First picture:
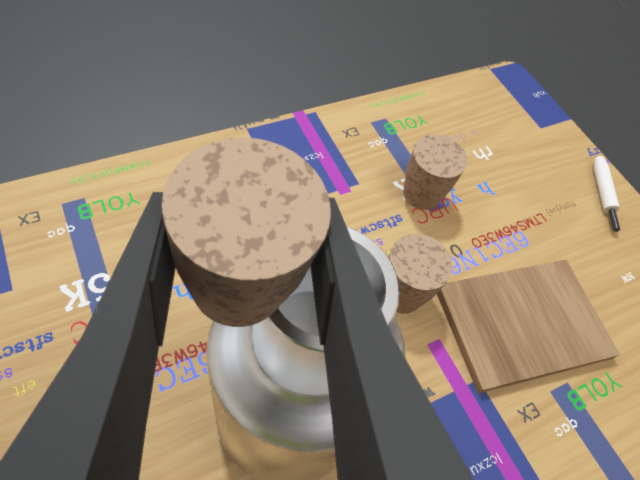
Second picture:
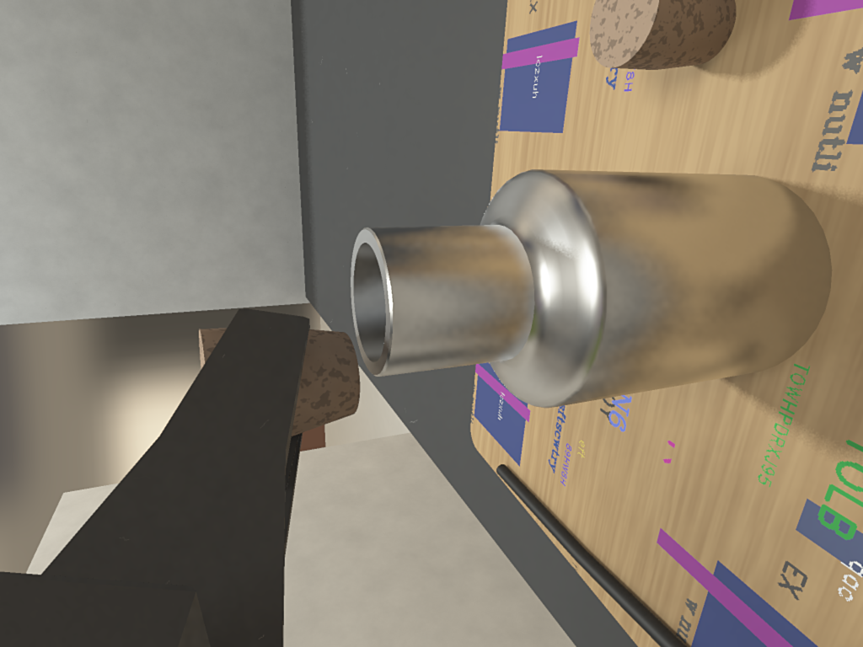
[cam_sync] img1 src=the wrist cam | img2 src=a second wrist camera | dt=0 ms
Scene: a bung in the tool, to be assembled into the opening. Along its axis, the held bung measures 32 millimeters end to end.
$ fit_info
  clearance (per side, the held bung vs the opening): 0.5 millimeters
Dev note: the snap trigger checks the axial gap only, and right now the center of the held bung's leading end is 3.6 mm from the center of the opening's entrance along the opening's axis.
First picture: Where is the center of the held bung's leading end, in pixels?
[238, 282]
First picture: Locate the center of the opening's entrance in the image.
[328, 282]
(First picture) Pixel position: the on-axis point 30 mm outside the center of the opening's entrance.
[353, 206]
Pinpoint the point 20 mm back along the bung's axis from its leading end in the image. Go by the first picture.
[244, 237]
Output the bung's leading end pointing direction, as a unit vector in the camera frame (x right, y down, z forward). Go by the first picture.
[-0.19, 0.47, 0.86]
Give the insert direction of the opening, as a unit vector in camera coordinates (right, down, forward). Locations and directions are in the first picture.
[-0.13, 0.52, 0.84]
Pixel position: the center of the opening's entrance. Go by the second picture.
[368, 302]
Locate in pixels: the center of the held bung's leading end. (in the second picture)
[346, 373]
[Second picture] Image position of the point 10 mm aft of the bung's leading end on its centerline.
[305, 378]
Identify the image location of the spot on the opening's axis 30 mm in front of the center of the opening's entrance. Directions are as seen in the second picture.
[223, 313]
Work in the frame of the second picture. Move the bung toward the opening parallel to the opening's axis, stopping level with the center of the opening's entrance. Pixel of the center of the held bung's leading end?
[361, 371]
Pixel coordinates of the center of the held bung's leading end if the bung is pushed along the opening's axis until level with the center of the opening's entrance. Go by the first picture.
[238, 289]
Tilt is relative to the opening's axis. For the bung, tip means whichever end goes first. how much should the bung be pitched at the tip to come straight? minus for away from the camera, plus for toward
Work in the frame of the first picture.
+3°
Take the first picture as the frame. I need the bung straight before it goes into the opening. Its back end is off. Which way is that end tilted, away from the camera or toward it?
Toward the camera.
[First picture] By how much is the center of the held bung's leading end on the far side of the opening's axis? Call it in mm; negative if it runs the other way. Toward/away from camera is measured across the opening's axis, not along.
-5.3
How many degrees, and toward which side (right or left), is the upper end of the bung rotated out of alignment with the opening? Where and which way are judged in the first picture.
4° to the right
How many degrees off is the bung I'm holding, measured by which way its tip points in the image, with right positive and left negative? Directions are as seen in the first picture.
-4°
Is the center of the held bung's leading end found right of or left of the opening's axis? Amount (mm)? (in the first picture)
19.7 mm left
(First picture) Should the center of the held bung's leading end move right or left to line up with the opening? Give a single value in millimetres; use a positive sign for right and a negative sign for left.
19.7
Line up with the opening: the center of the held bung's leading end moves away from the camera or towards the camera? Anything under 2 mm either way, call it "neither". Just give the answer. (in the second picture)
towards
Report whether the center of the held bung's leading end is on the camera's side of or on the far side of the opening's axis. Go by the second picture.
far side
